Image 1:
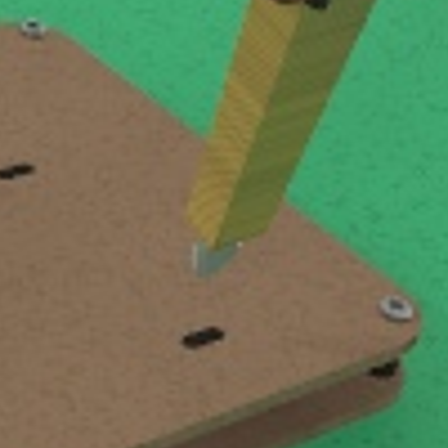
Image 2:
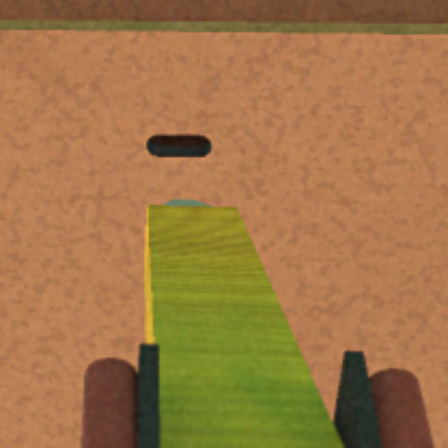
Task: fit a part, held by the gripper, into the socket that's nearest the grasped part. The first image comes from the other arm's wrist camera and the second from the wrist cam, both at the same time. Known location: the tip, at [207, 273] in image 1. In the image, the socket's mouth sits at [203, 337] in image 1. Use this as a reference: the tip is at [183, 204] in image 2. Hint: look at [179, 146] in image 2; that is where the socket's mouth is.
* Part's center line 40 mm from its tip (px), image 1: [296, 39]
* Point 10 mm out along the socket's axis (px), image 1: [217, 275]
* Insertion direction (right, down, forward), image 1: [-0.12, 0.83, 0.55]
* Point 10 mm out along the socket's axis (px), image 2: [174, 196]
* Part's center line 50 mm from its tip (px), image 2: [231, 434]
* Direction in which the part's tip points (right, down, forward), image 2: [0.03, -0.40, 0.91]
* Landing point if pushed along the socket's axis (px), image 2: [187, 154]
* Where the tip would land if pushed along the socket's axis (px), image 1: [193, 335]
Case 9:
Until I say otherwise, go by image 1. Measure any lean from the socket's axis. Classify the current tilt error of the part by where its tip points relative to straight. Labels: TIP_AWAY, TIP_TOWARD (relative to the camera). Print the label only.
TIP_AWAY
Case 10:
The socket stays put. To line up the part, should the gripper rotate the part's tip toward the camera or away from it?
Rotate the tip 13° toward the camera.
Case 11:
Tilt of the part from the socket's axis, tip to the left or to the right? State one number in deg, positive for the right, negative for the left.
-6
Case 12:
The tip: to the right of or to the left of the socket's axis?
Left
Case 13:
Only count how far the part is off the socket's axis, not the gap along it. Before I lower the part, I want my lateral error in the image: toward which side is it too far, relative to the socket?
The left.
